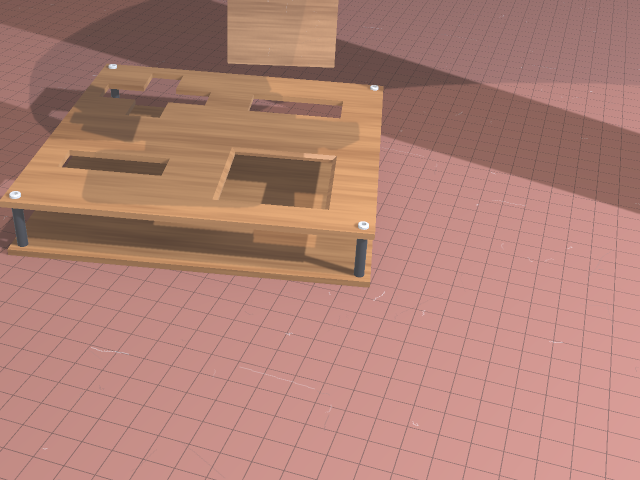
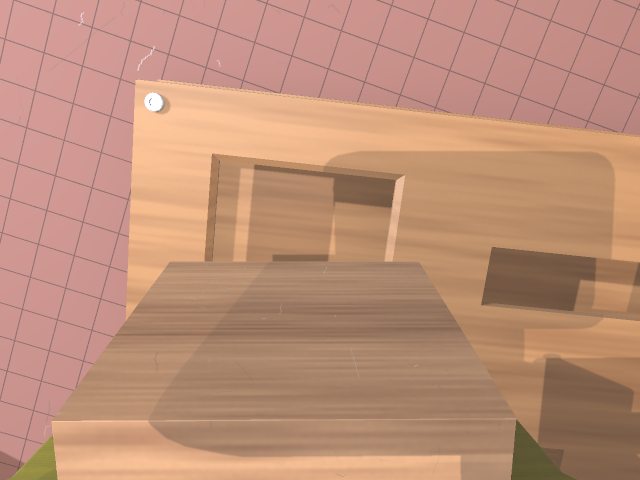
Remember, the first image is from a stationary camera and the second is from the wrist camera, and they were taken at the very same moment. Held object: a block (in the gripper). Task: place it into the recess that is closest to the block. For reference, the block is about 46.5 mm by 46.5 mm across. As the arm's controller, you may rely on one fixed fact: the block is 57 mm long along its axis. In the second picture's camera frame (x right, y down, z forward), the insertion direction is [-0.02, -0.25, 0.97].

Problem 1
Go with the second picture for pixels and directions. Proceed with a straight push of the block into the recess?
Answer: No. Roll the block 6° clockwise, as seen from its back end. Move the block 5.7 mm toward the camera. Then push it straight in.
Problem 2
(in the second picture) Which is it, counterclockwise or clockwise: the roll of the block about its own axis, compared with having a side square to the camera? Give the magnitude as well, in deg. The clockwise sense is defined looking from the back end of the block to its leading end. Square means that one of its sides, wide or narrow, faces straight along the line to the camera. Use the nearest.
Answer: Counterclockwise, 2°
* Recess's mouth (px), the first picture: (277, 176)
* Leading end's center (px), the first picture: (281, 46)
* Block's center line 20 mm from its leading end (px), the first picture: (283, 3)
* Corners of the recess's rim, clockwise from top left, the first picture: (235, 149), (332, 157), (325, 207), (217, 197)
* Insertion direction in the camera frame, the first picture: [-0.05, 0.84, 0.54]
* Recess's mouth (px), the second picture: (299, 257)
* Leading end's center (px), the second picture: (295, 375)
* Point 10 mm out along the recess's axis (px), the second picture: (298, 266)
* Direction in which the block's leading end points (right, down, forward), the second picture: [-0.02, -0.25, 0.97]
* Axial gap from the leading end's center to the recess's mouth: 64.9 mm
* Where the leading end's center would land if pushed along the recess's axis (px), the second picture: (298, 275)
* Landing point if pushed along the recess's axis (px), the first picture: (278, 171)
